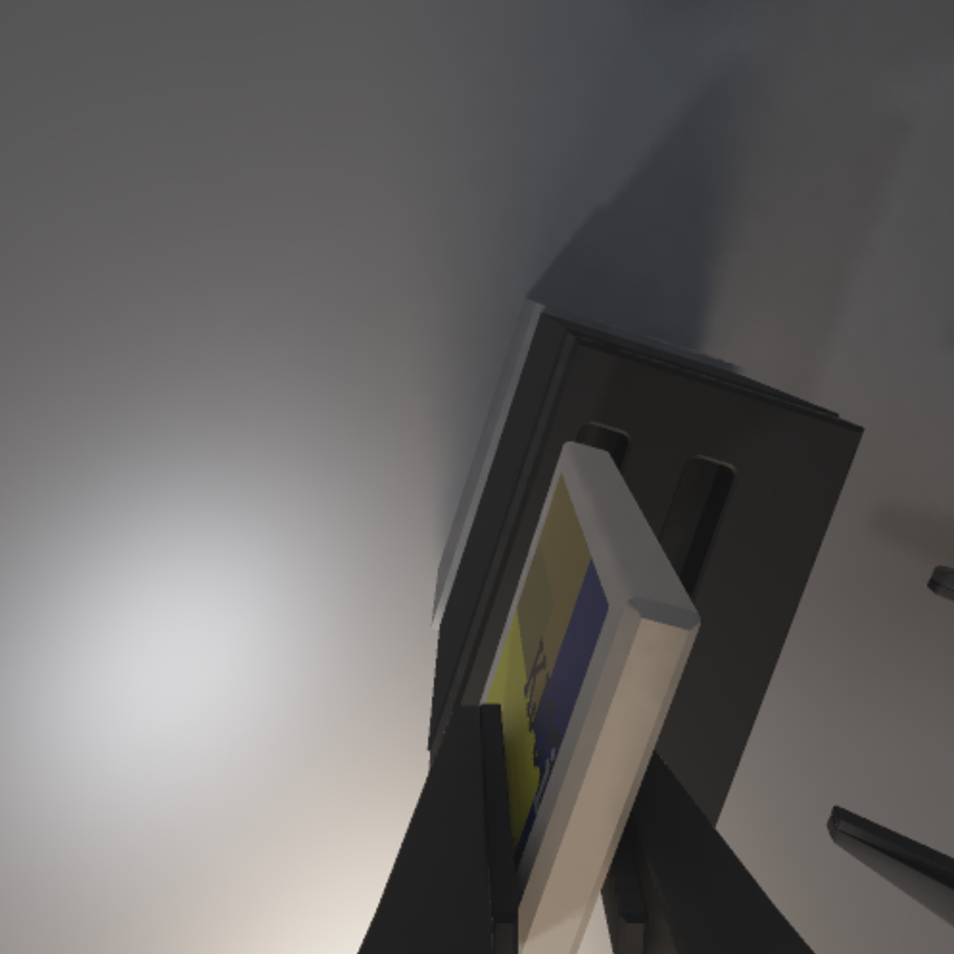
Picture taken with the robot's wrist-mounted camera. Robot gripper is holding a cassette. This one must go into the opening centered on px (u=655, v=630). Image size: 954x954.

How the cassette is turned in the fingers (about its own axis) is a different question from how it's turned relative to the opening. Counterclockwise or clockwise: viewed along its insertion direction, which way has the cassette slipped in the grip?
It has slipped clockwise in the grip.

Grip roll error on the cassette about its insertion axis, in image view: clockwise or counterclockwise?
clockwise

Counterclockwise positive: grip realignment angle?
+16°

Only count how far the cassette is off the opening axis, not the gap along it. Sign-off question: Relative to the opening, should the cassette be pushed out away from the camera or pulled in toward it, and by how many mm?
Out away from the camera, 15.9 mm

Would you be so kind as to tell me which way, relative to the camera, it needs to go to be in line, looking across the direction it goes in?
Away from the camera

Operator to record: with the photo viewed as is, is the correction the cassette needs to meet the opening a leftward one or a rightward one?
Rightward

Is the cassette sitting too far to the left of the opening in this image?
Yes

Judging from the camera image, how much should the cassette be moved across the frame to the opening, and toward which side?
18.9 mm toward the right

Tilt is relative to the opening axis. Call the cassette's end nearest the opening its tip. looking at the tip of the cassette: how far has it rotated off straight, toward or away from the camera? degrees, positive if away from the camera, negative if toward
-6°

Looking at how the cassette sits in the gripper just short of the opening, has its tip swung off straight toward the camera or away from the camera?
Its tip has swung 6° toward the camera.

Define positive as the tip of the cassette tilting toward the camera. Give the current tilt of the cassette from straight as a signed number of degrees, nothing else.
6
